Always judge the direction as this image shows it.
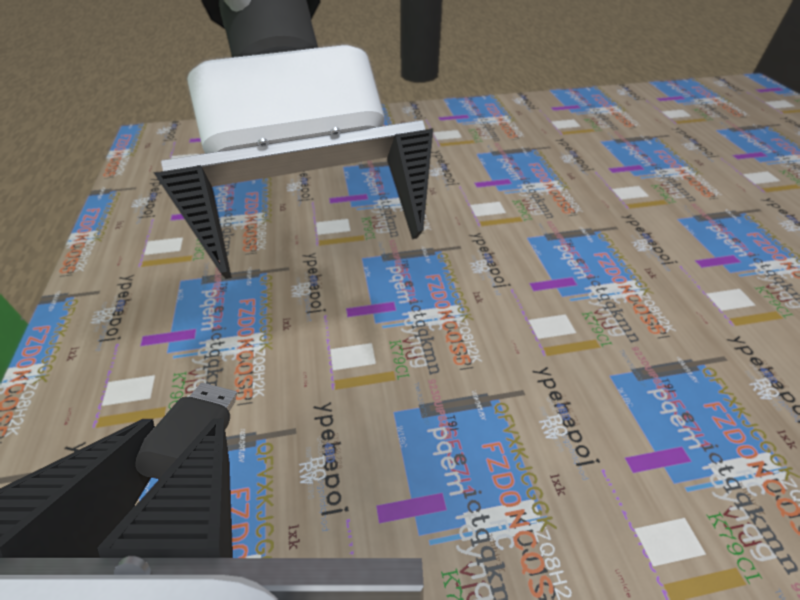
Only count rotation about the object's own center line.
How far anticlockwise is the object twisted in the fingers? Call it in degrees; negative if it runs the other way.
-17
